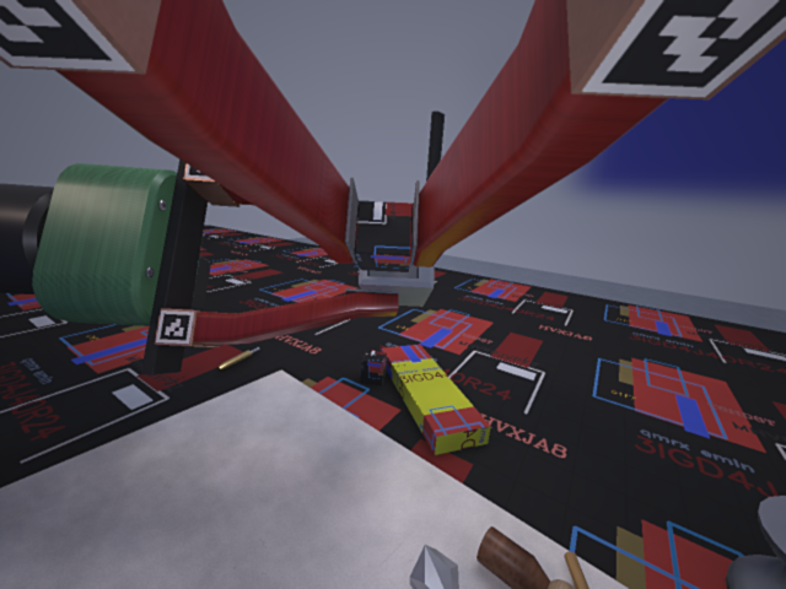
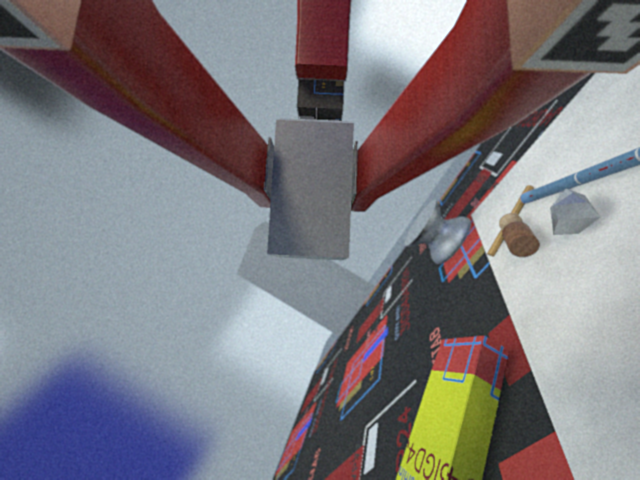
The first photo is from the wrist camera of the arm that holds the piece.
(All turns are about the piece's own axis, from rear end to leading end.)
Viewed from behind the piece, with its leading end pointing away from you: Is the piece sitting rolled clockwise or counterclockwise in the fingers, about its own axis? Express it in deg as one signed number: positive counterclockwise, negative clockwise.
0.0
